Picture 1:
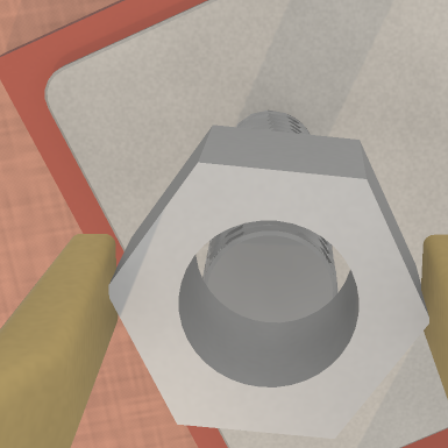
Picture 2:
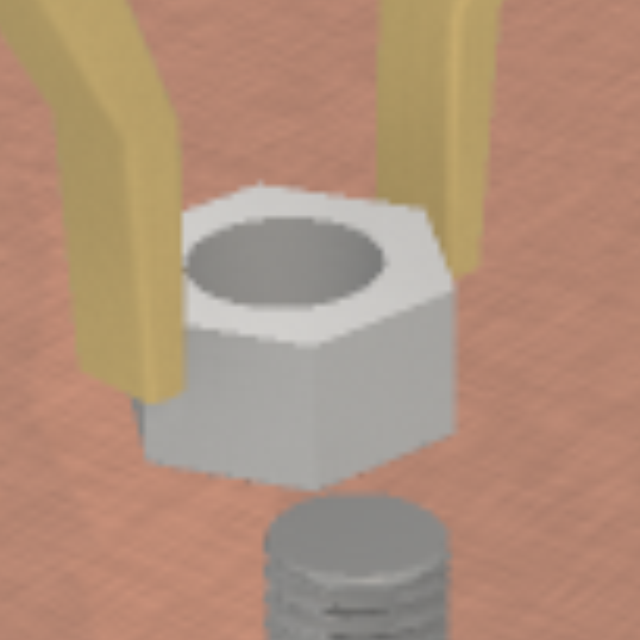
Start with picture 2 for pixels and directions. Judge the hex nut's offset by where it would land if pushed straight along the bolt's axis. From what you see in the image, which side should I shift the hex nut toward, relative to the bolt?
The right
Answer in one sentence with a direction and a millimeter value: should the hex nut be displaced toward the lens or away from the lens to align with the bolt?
It should be displaced 6.6 mm toward the lens.
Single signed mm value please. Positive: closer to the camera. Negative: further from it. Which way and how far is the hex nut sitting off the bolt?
-6.6
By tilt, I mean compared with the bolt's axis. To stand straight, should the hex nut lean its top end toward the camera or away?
away
